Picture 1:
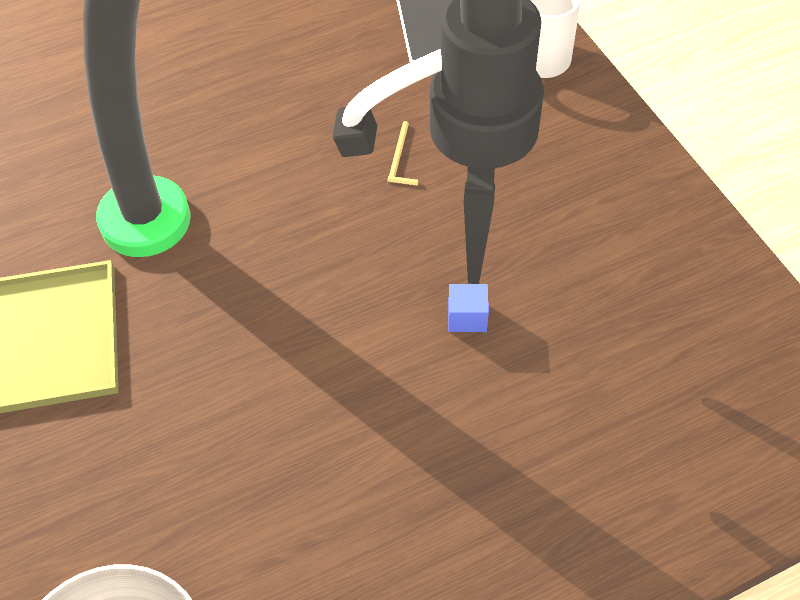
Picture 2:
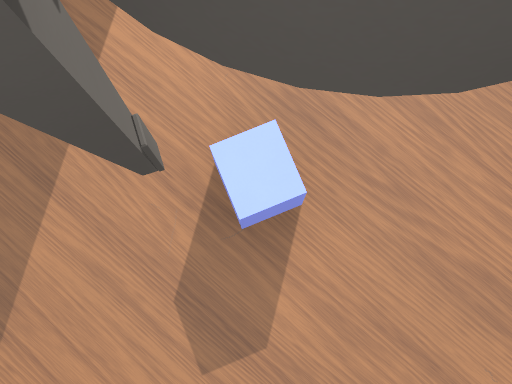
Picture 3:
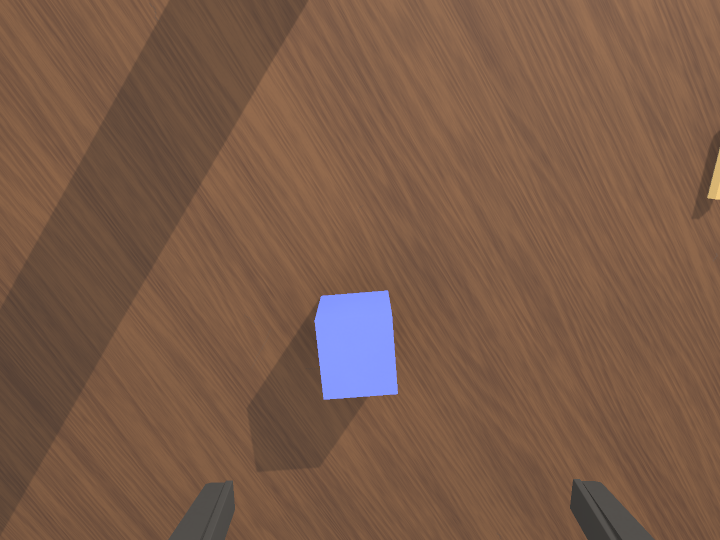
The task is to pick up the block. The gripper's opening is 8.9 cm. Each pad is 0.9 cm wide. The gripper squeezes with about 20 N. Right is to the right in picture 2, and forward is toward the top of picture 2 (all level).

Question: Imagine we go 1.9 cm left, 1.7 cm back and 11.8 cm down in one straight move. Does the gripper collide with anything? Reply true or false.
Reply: true
